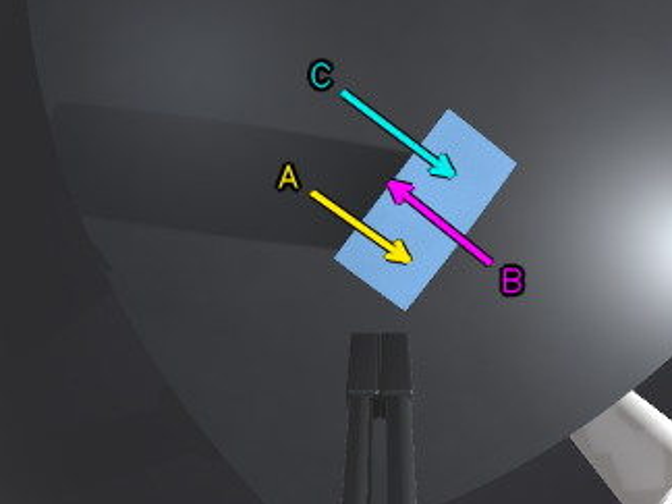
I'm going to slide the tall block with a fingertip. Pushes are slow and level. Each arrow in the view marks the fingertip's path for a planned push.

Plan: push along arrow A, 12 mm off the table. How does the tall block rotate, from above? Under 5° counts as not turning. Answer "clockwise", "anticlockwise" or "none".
anticlockwise
